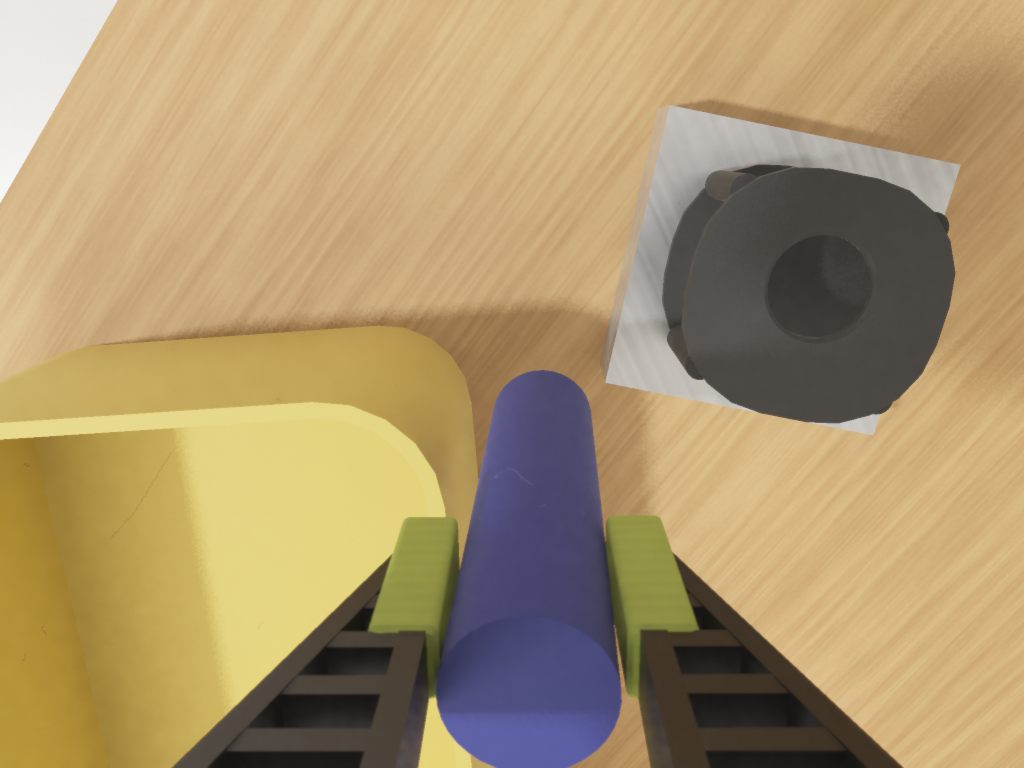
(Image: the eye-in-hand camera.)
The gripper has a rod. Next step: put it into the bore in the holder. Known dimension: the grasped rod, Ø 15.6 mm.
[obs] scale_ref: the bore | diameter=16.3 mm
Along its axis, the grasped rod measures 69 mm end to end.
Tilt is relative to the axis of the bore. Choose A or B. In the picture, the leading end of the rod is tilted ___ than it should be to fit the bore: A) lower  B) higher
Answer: B
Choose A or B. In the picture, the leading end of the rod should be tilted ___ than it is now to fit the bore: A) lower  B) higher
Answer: A
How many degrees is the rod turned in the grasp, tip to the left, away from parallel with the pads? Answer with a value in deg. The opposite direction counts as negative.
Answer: -2
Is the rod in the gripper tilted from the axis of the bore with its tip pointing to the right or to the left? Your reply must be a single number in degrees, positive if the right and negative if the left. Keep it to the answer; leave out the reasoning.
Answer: 1
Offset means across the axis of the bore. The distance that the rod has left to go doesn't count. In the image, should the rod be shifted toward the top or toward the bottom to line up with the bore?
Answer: Toward the top
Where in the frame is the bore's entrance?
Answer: (821, 288)
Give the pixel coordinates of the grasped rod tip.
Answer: (542, 417)
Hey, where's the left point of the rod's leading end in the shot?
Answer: (493, 416)
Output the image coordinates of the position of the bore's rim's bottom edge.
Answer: (816, 339)
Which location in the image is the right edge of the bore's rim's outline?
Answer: (874, 288)
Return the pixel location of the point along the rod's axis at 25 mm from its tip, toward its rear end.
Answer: (538, 481)
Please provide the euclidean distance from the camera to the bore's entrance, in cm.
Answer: 14.5 cm
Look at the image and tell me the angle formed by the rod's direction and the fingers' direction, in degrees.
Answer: 2
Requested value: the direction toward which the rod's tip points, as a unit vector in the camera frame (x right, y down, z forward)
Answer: [0.05, -0.30, 0.95]
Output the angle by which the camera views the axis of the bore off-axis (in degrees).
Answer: 20
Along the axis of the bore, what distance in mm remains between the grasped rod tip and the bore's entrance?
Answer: 3.3 mm
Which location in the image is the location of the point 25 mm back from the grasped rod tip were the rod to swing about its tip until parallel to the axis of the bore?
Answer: (543, 473)
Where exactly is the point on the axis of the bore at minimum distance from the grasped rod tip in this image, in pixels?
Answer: (828, 291)
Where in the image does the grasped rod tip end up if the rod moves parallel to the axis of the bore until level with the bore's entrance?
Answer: (541, 411)
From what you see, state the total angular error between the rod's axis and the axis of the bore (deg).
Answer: 3
